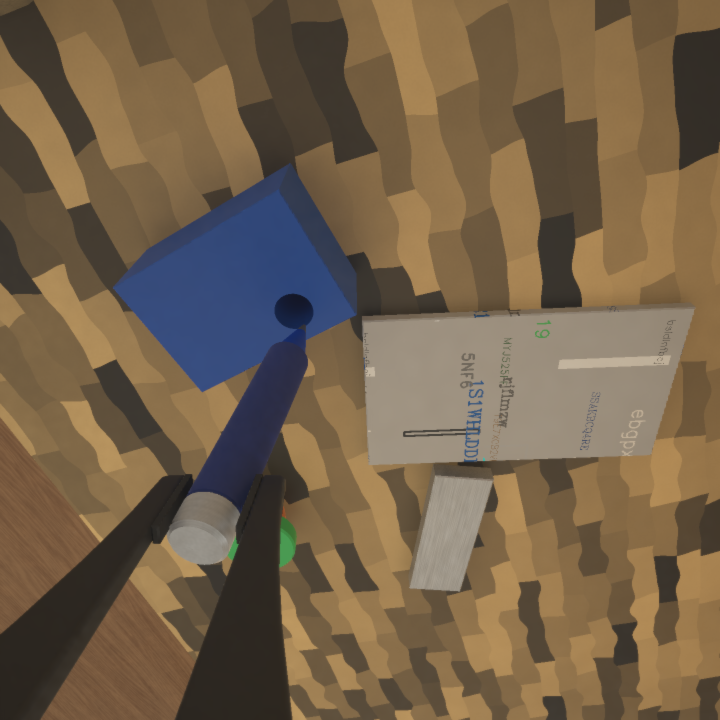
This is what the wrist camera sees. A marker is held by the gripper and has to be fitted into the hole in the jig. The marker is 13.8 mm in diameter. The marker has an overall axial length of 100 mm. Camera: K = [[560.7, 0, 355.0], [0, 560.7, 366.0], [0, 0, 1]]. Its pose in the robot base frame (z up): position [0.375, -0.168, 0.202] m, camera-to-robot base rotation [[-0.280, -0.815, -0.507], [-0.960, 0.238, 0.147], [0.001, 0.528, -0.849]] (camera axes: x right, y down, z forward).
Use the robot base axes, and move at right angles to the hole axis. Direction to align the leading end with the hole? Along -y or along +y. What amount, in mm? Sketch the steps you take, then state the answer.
Move right ≈ -4.6 mm, along [-0.48, -0.88, 0.00]
Move to the far side ≈ -2.9 mm, along [-0.88, 0.48, 0.00]
y: -4.6 × -0.88 + -2.9 × 0.48 = 2.7 mm
Answer: +y, 2.7 mm
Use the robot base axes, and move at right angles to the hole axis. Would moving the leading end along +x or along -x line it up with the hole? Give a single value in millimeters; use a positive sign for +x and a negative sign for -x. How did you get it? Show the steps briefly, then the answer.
Move right ≈ -4.6 mm, along [-0.48, -0.88, 0.00]
Move to the far side ≈ -2.9 mm, along [-0.88, 0.48, 0.00]
x: -4.6 × -0.48 + -2.9 × -0.88 = 4.8 mm
Answer: 4.8
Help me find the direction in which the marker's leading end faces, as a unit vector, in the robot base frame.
[-0.04, -0.15, -0.99]
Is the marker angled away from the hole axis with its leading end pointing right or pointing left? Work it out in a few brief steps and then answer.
Leading end at (304, 326)
50 mm back along its center line: (263, 407)
If it were straight, that would be at (290, 408)
The difference has a component of 26.4 px left
At about 3.55 px/mm, that's 26.4 / 3.55 = 7.4 mm
Its back end leans asin(7.4 / 50) = 9° that way, so its leading end points right
Answer: right
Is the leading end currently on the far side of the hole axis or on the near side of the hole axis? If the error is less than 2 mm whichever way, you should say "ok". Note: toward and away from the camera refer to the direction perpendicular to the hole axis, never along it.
far side
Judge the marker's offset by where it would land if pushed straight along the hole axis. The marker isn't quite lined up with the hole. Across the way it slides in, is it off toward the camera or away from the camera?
away
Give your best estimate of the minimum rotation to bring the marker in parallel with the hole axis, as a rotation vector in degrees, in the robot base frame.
[9, -2, 0]
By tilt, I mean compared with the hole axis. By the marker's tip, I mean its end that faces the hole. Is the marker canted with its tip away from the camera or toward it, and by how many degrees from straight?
Tip toward the camera, 2°
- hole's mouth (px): (293, 311)
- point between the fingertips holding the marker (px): (224, 481)
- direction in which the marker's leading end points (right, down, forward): [0.15, -0.53, 0.84]
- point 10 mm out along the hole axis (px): (291, 324)
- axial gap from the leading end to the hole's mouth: 3.9 mm
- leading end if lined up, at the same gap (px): (292, 316)
